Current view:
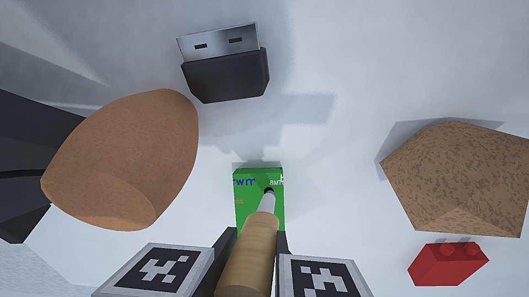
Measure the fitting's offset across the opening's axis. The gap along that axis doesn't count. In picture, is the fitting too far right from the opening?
Yes
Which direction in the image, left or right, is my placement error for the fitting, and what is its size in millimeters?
Right, 1.0 mm
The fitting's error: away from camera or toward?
Away from the camera.
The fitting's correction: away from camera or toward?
Toward the camera.
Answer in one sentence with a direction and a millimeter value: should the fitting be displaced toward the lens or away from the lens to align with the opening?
It should be displaced 1.0 mm toward the lens.
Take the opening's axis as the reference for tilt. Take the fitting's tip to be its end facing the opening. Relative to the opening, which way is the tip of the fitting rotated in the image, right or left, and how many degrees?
Right, 5 degrees
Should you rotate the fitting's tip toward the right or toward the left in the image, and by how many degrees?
Toward the left, 5°
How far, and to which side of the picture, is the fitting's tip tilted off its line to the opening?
5° to the right
